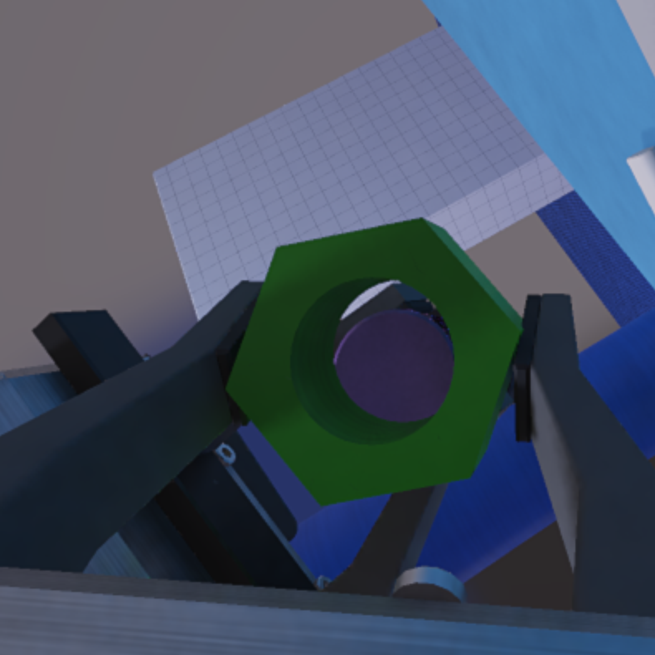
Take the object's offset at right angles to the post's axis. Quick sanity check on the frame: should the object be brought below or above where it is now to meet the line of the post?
Below

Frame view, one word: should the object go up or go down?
down

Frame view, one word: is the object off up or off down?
up

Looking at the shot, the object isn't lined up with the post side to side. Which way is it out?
Right

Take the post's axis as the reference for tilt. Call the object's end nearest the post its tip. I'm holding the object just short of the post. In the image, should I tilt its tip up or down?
Down
